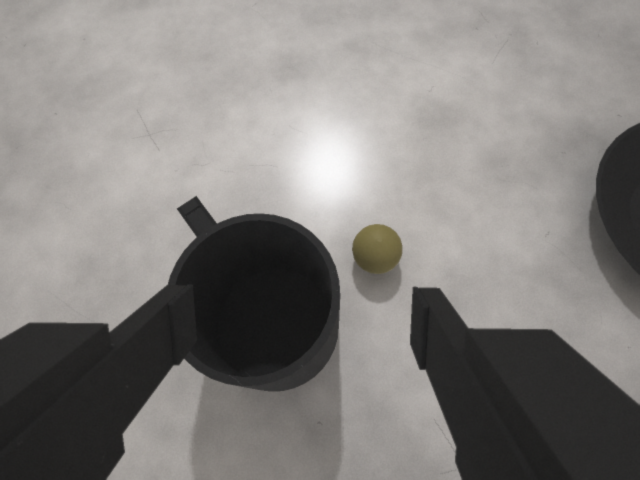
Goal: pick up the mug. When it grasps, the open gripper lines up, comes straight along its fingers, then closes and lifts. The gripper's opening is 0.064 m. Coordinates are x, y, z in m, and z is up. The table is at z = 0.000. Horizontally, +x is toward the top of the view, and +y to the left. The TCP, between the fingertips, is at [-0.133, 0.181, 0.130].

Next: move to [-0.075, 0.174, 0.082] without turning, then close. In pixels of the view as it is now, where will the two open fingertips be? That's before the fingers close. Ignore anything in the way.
[256, 209] and [396, 210]

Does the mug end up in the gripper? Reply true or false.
false
